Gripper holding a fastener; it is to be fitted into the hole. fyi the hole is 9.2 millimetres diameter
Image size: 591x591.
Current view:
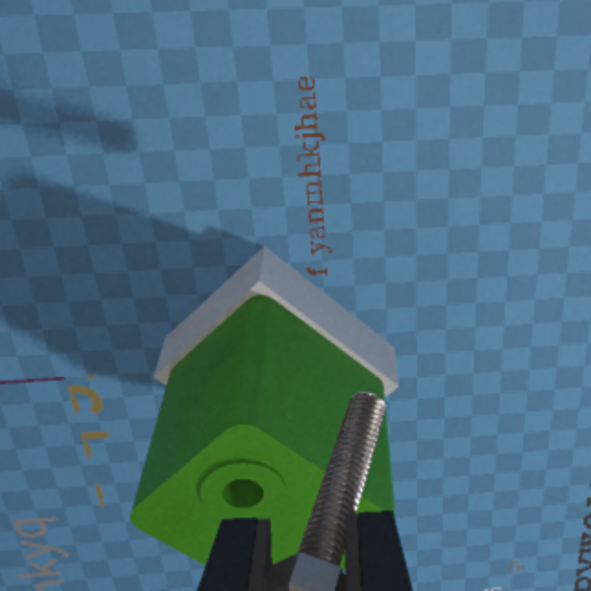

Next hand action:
Tilt the fastener's tail end 15.7° to the right and 5.6° toward the viewer, pivoting on its leading end. Shift the fastener 26.3 mm to the left and 28.7 mm away from the viewer. Then slide it straight in.
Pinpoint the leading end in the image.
[368, 404]
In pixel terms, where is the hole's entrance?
[243, 493]
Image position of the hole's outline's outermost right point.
[263, 493]
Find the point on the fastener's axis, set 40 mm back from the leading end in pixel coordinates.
[311, 580]
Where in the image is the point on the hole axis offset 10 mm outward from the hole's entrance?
[238, 531]
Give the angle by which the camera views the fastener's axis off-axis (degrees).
48.4°
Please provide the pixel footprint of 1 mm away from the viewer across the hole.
3.1
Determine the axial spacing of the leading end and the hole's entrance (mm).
2.2 mm
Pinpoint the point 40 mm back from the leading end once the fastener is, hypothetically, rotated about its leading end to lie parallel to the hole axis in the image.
[378, 573]
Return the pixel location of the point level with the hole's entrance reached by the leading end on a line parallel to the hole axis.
[367, 397]
